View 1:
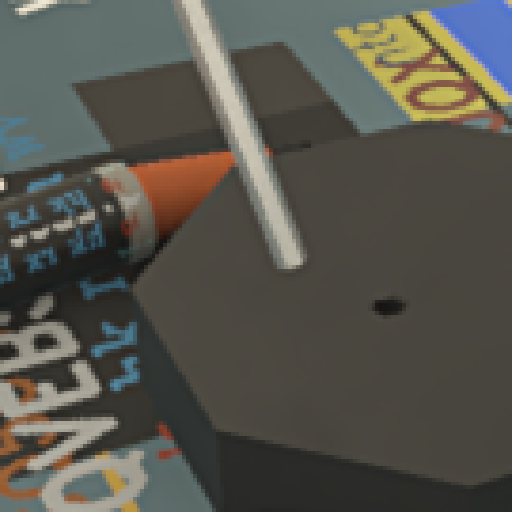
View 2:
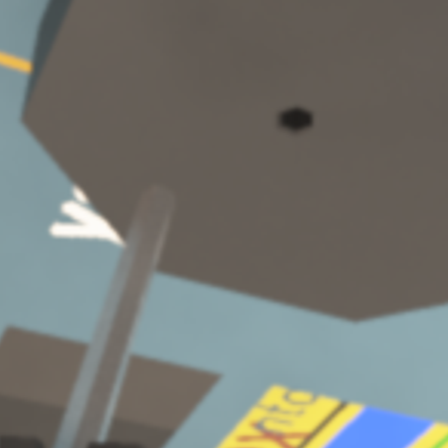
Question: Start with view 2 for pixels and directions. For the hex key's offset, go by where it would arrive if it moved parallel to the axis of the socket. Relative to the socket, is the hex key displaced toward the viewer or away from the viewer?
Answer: Toward the viewer

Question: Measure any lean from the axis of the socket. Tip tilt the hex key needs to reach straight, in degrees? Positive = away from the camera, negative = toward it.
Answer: -21°

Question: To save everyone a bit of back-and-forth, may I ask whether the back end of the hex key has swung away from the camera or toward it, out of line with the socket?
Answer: Toward

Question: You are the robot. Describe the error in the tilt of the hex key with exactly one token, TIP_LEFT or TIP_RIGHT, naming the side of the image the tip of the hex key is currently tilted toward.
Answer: TIP_RIGHT

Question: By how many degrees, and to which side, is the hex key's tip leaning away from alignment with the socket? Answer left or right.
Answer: 5 degrees, right

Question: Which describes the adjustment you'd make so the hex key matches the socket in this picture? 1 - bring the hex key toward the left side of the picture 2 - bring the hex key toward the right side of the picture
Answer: 2
